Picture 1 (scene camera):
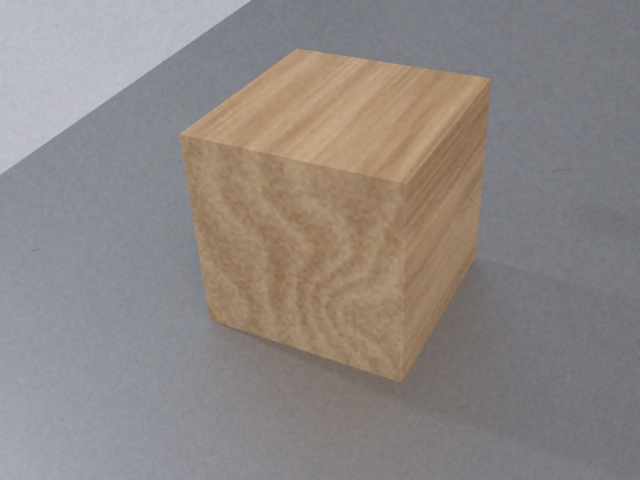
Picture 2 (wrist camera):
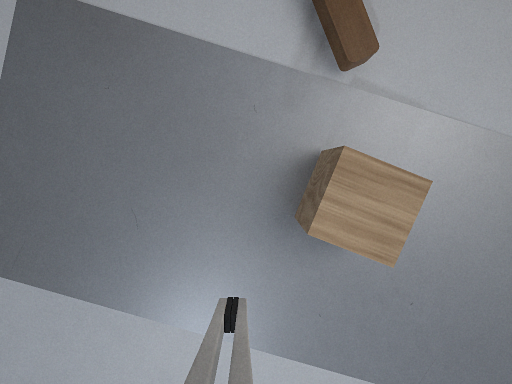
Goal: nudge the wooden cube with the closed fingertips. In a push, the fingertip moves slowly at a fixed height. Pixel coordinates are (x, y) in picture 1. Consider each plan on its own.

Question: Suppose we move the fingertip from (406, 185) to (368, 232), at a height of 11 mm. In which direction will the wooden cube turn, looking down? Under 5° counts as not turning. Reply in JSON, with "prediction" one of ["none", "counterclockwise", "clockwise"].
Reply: {"prediction": "none"}

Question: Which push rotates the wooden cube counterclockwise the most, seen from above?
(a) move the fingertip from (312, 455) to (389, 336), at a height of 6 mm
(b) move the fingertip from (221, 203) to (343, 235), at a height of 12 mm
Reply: (a)
